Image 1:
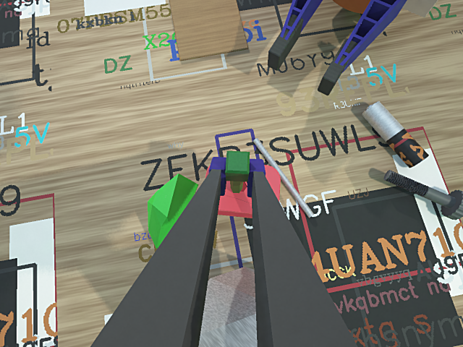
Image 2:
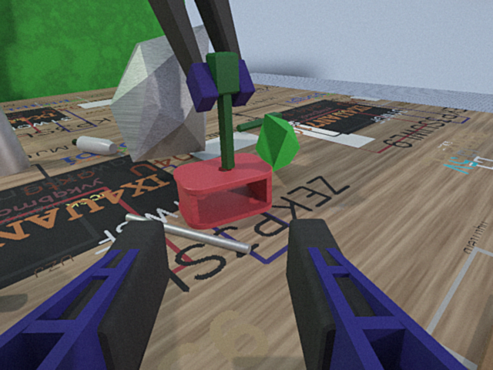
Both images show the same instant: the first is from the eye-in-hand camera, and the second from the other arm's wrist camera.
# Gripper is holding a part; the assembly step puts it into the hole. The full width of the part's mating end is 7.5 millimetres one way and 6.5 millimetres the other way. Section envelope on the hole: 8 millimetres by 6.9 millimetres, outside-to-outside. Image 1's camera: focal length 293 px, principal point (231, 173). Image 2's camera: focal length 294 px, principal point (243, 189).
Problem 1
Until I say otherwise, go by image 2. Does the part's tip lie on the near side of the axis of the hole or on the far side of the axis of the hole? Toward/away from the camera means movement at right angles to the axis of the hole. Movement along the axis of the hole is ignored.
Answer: far side

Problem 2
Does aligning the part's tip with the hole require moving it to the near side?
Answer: yes

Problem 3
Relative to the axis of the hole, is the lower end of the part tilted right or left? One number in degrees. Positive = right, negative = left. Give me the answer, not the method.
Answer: 0

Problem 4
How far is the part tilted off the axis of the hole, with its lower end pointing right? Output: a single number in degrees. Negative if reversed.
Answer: 0

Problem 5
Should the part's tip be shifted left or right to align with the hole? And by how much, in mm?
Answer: 1.8 mm left

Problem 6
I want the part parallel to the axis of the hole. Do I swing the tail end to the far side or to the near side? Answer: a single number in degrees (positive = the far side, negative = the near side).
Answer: 0

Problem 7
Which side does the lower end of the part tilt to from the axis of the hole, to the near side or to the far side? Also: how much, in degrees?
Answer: 0°
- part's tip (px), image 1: (236, 187)
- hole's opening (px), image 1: (240, 186)
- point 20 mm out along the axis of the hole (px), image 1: (241, 177)
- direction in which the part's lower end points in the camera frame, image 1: [0.00, 0.27, 0.96]
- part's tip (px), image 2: (228, 166)
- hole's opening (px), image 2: (224, 168)
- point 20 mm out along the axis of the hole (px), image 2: (222, 129)
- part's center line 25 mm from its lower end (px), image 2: (225, 117)
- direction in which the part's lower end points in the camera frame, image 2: [0.03, 0.88, 0.47]
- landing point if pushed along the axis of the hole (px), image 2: (228, 166)
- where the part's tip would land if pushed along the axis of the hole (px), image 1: (236, 188)
